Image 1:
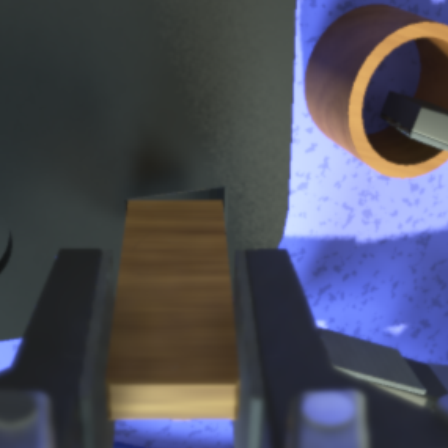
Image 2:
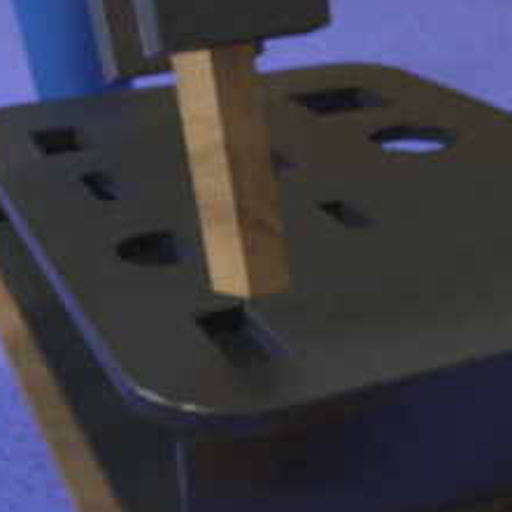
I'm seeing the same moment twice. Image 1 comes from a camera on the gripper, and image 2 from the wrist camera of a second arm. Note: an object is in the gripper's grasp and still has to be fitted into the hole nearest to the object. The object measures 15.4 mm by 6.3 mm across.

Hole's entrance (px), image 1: [177, 217]
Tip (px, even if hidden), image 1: [175, 216]
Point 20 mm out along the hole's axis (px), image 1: [218, 269]
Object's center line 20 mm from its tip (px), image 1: [174, 278]
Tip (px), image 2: [250, 292]
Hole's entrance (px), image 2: [240, 333]
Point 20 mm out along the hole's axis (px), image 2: [236, 199]
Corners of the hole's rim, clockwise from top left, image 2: [192, 315], [243, 305], [291, 353], [236, 365]
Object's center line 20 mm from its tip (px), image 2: [226, 149]
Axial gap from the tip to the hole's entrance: 5.2 mm
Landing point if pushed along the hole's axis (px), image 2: [251, 324]
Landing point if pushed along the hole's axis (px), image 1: [166, 204]

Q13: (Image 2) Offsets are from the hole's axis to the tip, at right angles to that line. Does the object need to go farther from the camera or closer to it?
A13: Closer to the camera, by 3.0 mm.

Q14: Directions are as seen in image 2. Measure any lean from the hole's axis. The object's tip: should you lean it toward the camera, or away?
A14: away

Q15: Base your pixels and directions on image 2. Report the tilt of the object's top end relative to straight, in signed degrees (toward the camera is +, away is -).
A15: -17°

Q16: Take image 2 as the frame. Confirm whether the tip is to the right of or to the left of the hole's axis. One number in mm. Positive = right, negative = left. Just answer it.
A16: 1.8

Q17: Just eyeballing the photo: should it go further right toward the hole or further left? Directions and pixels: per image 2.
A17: It should go further left.

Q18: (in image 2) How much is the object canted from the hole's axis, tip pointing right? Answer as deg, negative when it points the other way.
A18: 8

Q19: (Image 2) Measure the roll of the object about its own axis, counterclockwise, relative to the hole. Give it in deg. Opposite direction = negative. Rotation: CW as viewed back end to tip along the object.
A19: 0

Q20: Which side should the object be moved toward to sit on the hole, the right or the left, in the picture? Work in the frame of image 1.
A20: right

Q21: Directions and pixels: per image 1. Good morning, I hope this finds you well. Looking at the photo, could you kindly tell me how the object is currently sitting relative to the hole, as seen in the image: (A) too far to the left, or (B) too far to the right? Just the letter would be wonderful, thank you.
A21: A

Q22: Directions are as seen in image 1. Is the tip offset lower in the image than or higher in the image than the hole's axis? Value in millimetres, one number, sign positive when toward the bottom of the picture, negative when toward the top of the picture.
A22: -2.7

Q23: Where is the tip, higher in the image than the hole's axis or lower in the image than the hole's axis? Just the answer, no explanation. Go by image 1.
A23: Higher
